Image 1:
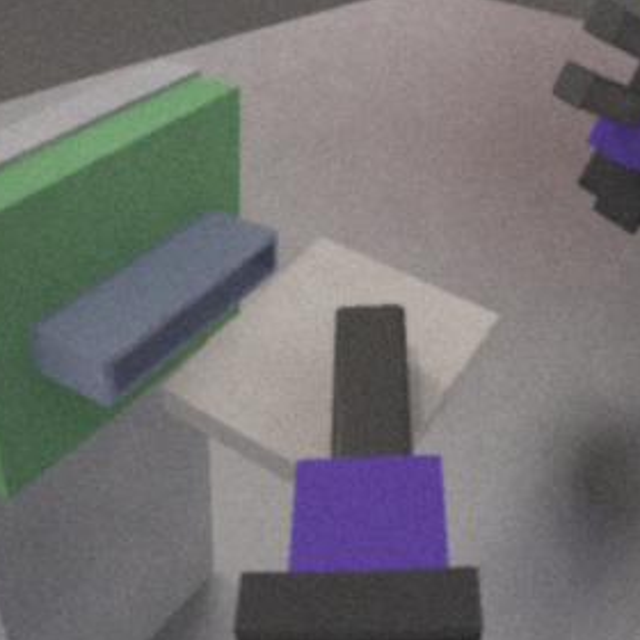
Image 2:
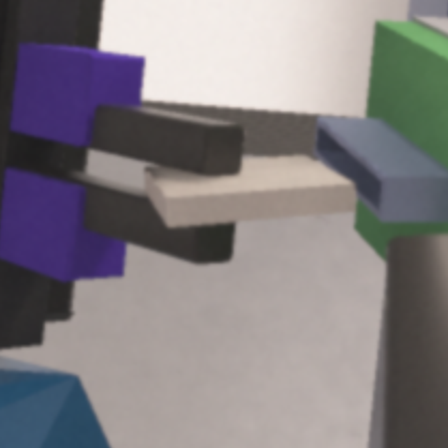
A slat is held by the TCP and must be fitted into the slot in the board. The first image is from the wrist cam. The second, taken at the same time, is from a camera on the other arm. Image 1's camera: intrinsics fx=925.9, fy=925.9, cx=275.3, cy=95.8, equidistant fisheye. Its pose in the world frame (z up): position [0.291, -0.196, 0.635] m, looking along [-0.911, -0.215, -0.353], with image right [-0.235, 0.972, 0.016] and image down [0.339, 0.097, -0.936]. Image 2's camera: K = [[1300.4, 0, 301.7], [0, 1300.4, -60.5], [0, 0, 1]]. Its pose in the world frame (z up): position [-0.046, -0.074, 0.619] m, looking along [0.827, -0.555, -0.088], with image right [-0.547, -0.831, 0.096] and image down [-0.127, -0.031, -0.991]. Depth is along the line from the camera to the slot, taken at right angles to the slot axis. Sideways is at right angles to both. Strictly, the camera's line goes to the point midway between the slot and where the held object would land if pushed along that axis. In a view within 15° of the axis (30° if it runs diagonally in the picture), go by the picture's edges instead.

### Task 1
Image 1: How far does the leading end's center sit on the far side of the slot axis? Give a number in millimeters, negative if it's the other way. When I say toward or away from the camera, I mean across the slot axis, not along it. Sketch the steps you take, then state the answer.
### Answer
Image 1: leading end at (247, 316), slot at (202, 311)
Image 2: leading end at (328, 181), slot at (346, 164)
Let g be the gap along the axis, d the offset away from image 1's camera, and s the offset downward in image 1
s ≈ -1.9 mm
In image 1 it looks 7.3 mm out along the axis: 0.87 g + 0.49 d = 7.3
In image 2 it looks 3.4 mm across the axis (down is positive): 0.82 d + 0.57 s = 3.4
Solving: g = 5.3 mm, d = 5.5 mm
Answer: +5.5
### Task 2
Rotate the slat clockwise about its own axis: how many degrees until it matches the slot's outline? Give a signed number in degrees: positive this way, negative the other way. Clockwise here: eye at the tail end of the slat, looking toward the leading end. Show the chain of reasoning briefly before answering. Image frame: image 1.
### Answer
Across its leading end, its midline runs from (161, 397) to (319, 247)
Matched to the slot, that would run from (161, 382) to (318, 262)
So it's rolled about 9° counterclockwise
Answer: +9
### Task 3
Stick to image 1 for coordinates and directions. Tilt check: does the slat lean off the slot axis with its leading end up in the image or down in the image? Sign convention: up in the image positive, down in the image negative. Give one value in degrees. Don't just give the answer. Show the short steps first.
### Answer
Leading end at (247, 316)
30 mm back along its center line: (404, 395)
If it were straight, that would be at (411, 374)
The difference has a component of 22.3 px down in the image
At about 6.43 px/mm, that's 22.3 / 6.43 = 3.5 mm
Its tail end leans asin(3.5 / 30) = 7° that way, so its leading end points up in the image
Answer: +7
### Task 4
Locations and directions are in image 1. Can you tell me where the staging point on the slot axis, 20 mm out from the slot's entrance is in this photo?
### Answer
(307, 351)
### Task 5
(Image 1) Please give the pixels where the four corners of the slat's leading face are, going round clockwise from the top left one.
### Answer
(160, 385), (320, 236), (319, 258), (162, 408)
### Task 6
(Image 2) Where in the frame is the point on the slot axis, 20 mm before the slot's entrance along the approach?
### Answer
(254, 162)
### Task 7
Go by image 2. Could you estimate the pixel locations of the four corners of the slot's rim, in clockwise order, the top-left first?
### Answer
(318, 124), (382, 181), (379, 211), (315, 150)
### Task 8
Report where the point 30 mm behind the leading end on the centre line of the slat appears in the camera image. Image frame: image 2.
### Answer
(184, 192)
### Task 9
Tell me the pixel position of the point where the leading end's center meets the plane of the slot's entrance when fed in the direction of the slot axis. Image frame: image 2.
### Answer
(353, 181)
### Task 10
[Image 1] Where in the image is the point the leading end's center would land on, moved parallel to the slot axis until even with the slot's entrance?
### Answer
(221, 307)
